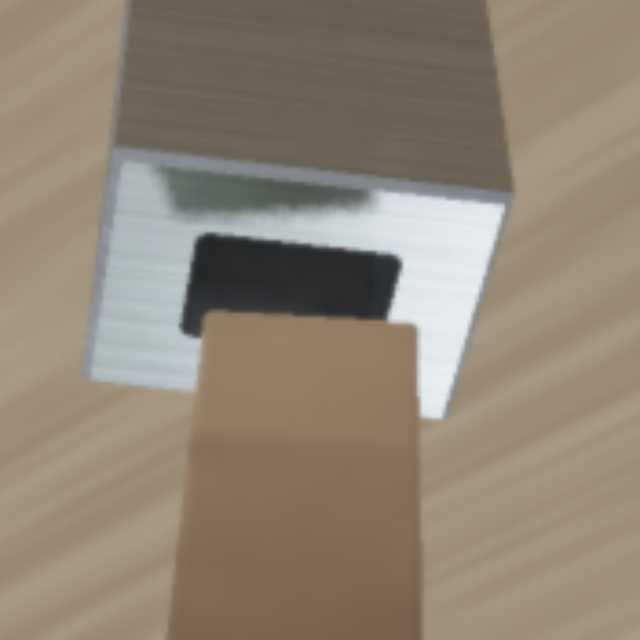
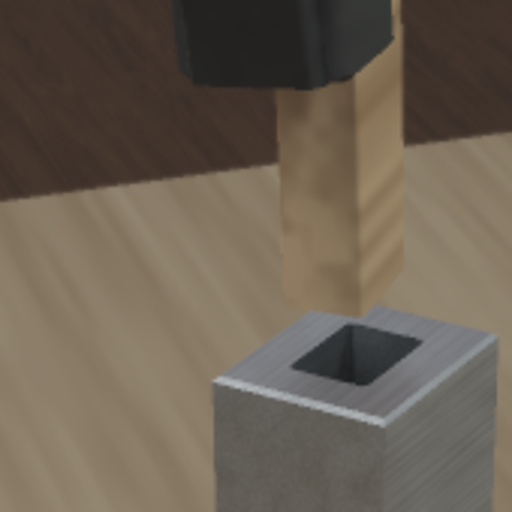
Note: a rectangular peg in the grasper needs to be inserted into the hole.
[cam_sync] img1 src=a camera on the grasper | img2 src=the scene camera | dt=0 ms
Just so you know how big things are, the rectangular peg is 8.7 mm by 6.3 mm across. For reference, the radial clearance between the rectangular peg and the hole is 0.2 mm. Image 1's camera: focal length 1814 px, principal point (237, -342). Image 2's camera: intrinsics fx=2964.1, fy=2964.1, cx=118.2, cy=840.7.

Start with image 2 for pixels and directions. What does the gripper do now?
Tilt the rectangular peg's back end 3° farther from the camera, pivoting on its tip. Turn it 8° clockwise, as seen from its back end. Move the rectangular peg 1 mm right and 1 mm closer to the camera. Then slide it straight in.
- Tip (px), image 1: (309, 369)
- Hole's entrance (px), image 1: (289, 296)
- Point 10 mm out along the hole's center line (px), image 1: (290, 501)
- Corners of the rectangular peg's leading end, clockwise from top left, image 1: (203, 310), (419, 322), (413, 426), (205, 414)
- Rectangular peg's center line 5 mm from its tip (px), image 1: (304, 476)
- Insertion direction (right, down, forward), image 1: [0.02, -0.50, 0.87]
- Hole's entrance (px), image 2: (357, 354)
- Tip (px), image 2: (344, 285)
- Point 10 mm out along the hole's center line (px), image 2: (358, 227)
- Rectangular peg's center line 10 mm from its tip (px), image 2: (341, 159)
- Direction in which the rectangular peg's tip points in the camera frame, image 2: [0.07, 0.79, 0.61]
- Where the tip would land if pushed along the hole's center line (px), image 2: (344, 346)
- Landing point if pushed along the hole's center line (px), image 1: (308, 275)
